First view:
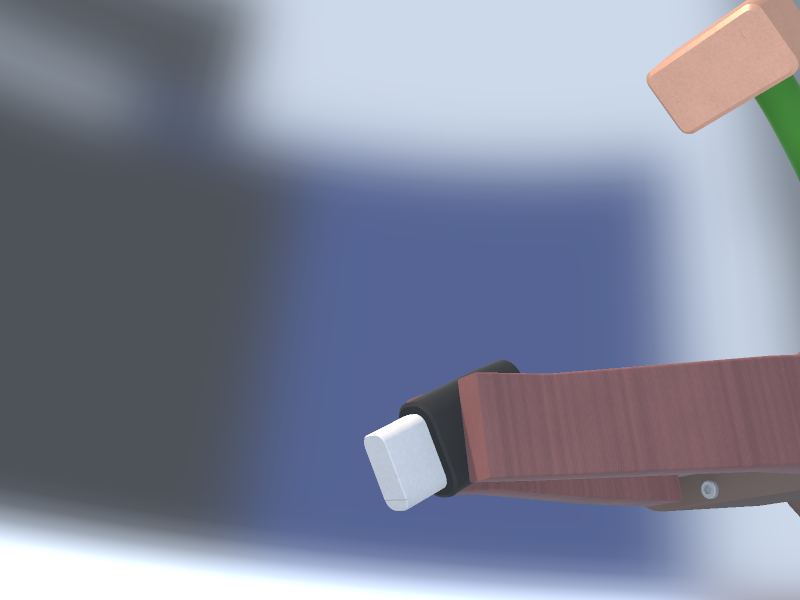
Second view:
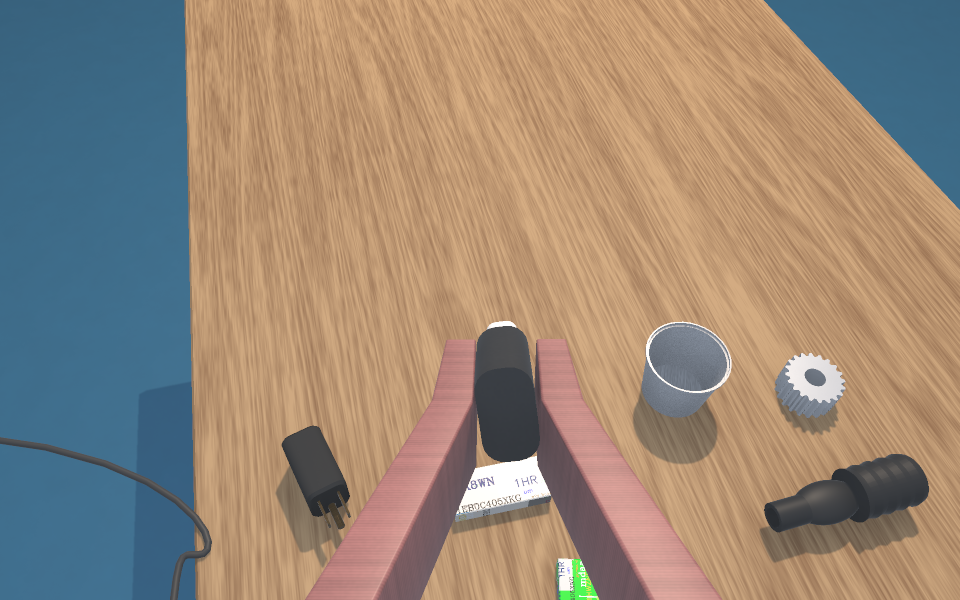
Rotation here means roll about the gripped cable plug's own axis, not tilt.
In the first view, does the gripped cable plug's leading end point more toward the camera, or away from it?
toward
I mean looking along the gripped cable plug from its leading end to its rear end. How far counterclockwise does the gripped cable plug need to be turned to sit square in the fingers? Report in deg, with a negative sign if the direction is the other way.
7
